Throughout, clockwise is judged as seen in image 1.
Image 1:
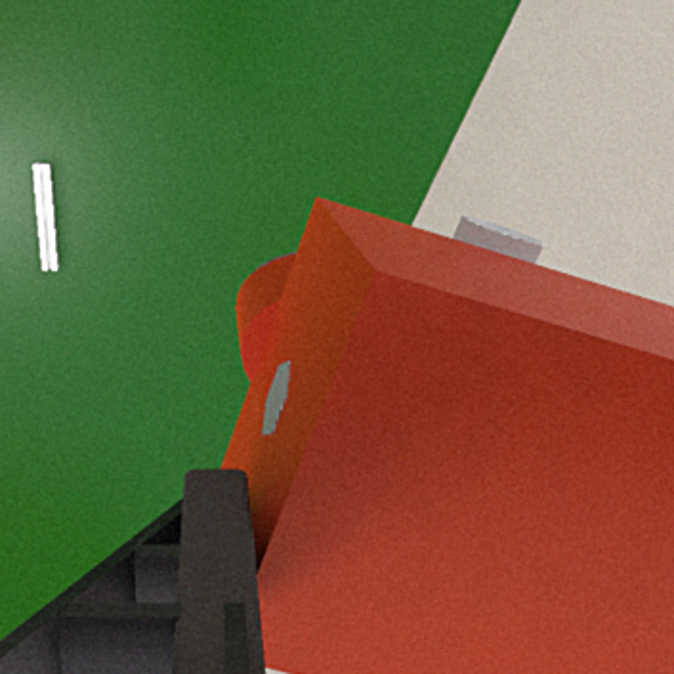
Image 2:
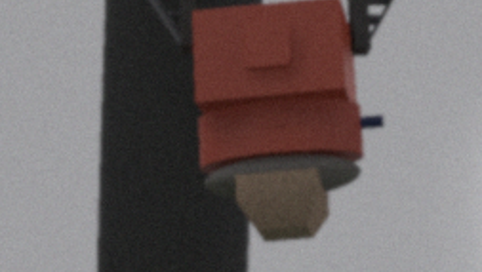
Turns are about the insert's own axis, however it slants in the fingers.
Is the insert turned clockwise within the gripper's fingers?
yes
